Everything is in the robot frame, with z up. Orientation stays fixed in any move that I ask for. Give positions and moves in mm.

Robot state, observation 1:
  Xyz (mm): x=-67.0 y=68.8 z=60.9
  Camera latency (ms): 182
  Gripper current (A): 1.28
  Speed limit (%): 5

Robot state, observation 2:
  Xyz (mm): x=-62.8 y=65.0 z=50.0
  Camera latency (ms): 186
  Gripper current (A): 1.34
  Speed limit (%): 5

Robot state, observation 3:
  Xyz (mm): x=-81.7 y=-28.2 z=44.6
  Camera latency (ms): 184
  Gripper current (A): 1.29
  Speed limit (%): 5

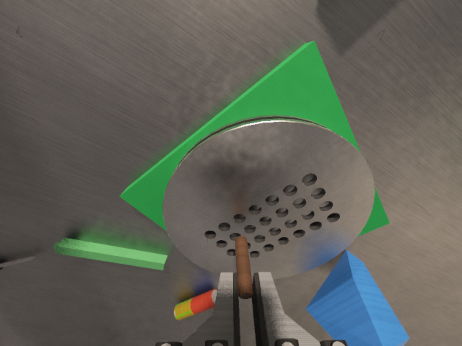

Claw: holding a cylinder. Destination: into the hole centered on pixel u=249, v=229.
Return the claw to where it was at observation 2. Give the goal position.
x=-62.8 y=65.0 z=50.0
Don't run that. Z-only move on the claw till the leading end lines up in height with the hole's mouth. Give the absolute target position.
x=-81.7 y=-28.2 z=37.1
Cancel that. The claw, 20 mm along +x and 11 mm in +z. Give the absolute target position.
x=-61.7 y=-28.2 z=55.6
